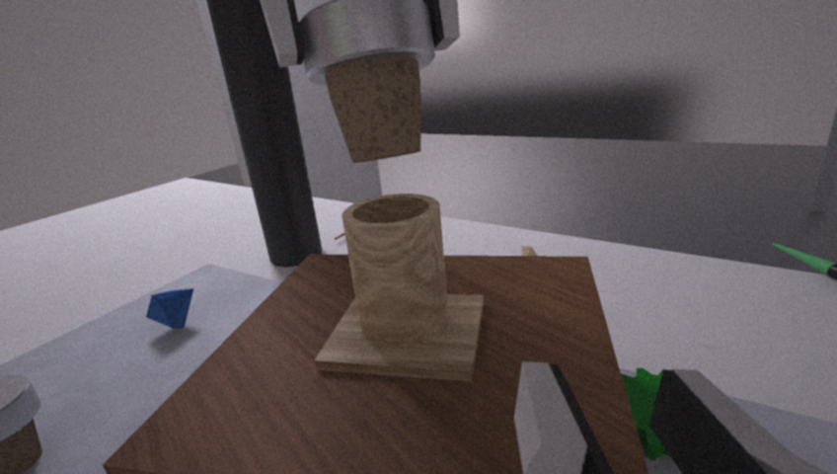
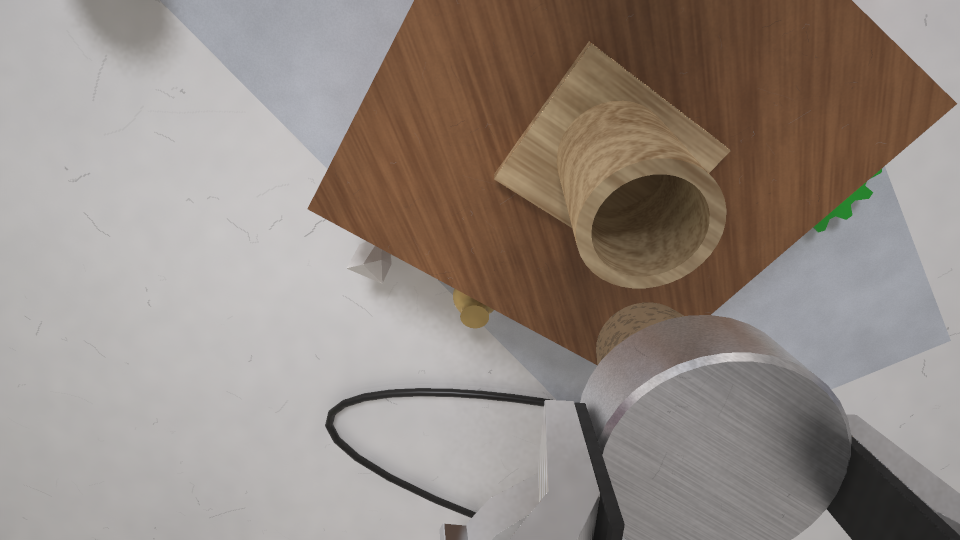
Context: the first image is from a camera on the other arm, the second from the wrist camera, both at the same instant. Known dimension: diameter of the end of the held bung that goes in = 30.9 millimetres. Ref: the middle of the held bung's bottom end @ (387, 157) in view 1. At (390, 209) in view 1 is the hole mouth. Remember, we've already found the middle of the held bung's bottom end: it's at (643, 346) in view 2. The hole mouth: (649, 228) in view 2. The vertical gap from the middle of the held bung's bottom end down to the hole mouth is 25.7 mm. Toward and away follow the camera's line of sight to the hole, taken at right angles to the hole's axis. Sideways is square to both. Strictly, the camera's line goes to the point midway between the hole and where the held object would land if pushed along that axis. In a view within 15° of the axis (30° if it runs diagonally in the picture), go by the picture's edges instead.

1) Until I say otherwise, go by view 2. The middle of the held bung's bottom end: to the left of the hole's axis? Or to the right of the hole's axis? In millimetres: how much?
Left, 13.2 mm
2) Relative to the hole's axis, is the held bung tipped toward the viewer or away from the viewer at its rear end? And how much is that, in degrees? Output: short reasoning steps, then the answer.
Leading end at (643, 346)
30 mm back along its center line: (688, 416)
If it were straight, that would be at (679, 445)
The difference has a component of 21.4 px toward the viewer
At about 3.29 px/mm, that's 21.4 / 3.29 = 6.5 mm
Its rear end leans asin(6.5 / 30) = 13° that way, so its leading end points away from the viewer
Answer: Toward, 13 degrees
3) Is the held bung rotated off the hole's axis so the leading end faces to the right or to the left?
Left
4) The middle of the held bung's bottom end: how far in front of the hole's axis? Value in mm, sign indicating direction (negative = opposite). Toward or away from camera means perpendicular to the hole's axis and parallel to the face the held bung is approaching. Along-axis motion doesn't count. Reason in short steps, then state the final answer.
View 2: leading end at (643, 346), hole at (649, 228)
View 1: leading end at (387, 157), hole at (390, 209)
Let g be the gap along the axis, d the offset away from view 2's camera, and s the offset to the right in view 2
s ≈ -13.2 mm
In view 2 it looks 25.8 mm out along the axis: 0.54 g + 0.84 d + 0.07 s = 25.8
In view 1 it looks 17.8 mm out along the axis: 0.95 g - 0.23 d + 0.22 s = 17.8
Solving: g = 25.5 mm, d = 15.4 mm
Answer: -15.4
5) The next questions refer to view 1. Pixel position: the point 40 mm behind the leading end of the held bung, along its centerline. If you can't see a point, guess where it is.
(365, 35)
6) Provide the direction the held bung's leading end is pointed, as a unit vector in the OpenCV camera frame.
[0.17, 0.97, 0.16]
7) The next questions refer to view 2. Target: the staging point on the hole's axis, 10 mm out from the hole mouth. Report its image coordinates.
(659, 247)
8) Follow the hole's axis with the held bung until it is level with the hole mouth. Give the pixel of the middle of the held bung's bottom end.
(622, 287)
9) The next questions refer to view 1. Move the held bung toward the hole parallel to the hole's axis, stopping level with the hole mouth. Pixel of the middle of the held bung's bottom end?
(395, 226)
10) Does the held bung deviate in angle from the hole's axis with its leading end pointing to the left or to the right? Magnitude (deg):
Right, 3 degrees
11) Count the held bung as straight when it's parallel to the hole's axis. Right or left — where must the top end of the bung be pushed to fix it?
It must be pushed to the right.
